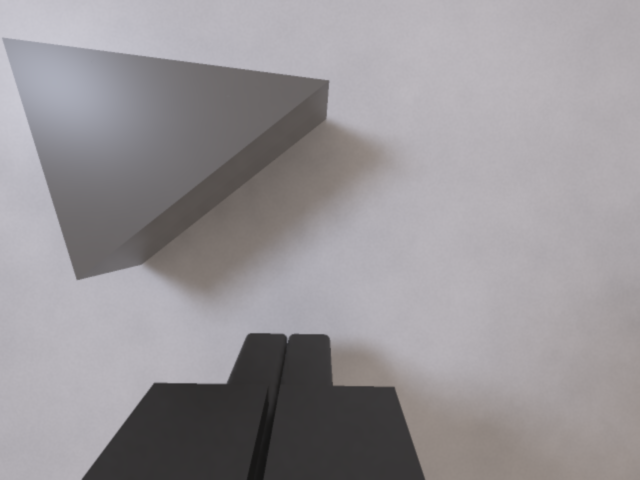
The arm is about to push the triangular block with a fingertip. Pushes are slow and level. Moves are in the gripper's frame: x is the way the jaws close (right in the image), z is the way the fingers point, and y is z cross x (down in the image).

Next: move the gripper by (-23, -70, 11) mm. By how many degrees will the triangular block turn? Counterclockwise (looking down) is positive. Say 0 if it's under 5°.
43

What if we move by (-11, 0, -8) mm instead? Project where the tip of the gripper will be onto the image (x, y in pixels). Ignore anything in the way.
(241, 384)
